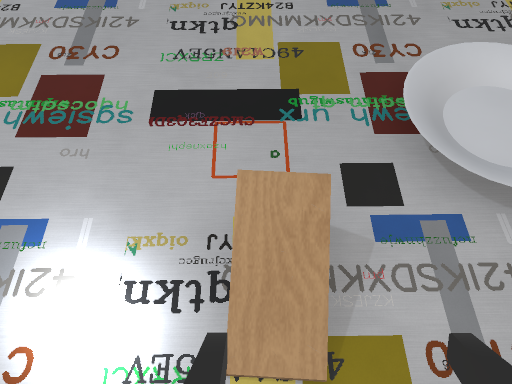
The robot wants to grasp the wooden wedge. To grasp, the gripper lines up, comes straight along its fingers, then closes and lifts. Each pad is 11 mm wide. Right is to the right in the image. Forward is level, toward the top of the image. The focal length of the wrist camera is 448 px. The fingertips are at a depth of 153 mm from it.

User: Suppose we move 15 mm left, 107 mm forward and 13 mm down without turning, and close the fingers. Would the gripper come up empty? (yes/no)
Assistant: yes

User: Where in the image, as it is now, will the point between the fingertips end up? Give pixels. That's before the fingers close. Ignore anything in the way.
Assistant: (281, 141)

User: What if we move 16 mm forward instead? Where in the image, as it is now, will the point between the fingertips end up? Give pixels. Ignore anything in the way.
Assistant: (333, 300)

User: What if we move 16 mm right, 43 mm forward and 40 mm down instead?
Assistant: (348, 279)

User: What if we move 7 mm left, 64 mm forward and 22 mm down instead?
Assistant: (301, 221)

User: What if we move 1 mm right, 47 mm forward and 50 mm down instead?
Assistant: (314, 282)

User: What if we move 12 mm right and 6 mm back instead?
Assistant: (375, 363)

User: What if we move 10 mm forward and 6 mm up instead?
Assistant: (337, 310)

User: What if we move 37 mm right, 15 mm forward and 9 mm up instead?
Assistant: (444, 291)
